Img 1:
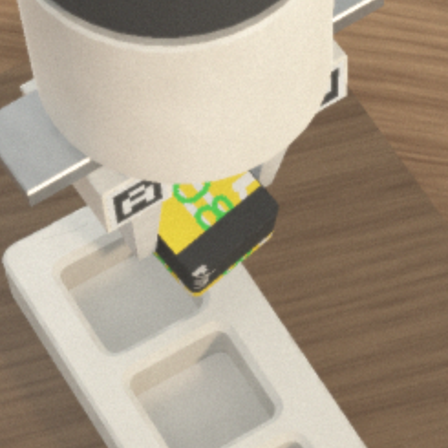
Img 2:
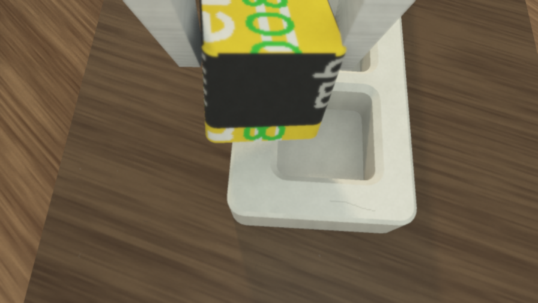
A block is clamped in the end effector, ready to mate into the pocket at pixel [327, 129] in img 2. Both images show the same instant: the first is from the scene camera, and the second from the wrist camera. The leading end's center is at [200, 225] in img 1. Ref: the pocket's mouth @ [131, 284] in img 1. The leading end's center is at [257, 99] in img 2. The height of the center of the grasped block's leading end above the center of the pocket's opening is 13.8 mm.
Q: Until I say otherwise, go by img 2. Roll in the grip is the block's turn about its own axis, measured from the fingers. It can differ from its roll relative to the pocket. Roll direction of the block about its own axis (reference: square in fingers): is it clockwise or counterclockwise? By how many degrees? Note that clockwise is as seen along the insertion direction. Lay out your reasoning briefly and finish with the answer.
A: Across its leading end, its midline runs from [205, 101] to [306, 98]
Square in the fingers, that would run from [206, 95] to [307, 104]
So it's rolled about 8° counterclockwise
Answer: 8° counterclockwise
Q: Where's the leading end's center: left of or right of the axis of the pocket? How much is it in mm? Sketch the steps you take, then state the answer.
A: Leading end at [257, 99], pocket at [327, 129]
Gap along the axis ≈ 13.8 mm
Pushed straight in, it lands at [257, 121]
Its miss has a component of 69.5 px left
Scale that way ≈ 3.33 px/mm
Offset = 69.5 / 3.33 = 20.9 mm
Answer: 20.9 mm left
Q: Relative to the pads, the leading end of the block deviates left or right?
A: Left
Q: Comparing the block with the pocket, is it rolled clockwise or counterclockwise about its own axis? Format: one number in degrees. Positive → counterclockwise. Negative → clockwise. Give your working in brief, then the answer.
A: Across its leading end, its midline runs from [205, 101] to [306, 98]
Matched to the pocket, that would run from [206, 94] to [307, 105]
So it's rolled about 10° counterclockwise
Answer: 10
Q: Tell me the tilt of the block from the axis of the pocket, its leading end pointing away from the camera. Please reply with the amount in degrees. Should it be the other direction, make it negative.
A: -16
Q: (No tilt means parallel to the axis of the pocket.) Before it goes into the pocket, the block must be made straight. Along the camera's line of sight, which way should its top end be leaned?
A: Toward the camera
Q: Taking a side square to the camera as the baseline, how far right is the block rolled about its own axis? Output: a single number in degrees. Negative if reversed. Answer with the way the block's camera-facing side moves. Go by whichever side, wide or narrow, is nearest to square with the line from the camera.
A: 12
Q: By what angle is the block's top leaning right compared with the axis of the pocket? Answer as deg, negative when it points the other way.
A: 2
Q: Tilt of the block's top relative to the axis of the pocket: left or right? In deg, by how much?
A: 2° right
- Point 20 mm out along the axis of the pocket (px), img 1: [125, 248]
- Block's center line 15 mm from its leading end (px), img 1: [201, 212]
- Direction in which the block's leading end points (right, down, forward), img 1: [-0.10, 0.12, 0.99]
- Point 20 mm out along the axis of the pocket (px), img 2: [340, 97]
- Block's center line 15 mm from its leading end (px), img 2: [263, 55]
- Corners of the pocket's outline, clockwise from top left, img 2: [281, 84], [373, 89], [377, 179], [276, 173]
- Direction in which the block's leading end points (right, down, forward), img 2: [-0.11, 0.58, 0.81]
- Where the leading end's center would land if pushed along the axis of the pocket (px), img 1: [202, 251]
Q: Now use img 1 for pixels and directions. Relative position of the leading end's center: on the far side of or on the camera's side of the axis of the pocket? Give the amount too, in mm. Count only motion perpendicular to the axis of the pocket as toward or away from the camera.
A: 7.2 mm to the far side
